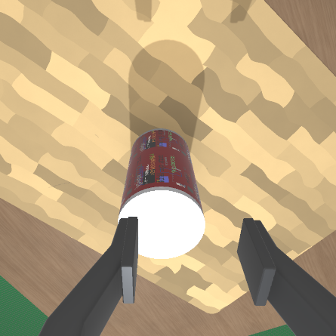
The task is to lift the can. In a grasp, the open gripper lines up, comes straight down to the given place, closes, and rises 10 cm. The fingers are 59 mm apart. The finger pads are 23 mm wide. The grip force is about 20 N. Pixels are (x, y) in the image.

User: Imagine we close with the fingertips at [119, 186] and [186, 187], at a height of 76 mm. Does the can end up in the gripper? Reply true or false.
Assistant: false
